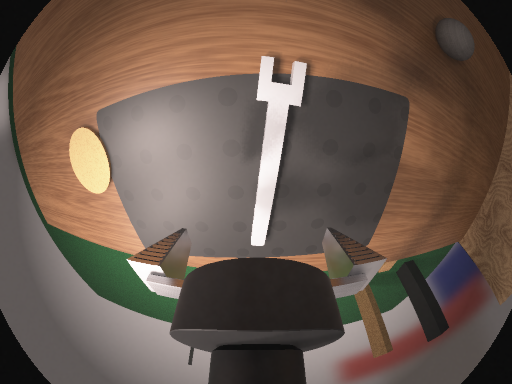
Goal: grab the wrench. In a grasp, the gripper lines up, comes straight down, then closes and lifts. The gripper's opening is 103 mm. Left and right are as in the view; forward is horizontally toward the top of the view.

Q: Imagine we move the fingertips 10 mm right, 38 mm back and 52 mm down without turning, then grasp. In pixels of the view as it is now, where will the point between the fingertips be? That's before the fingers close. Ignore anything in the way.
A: (265, 228)

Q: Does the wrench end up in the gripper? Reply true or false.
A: false
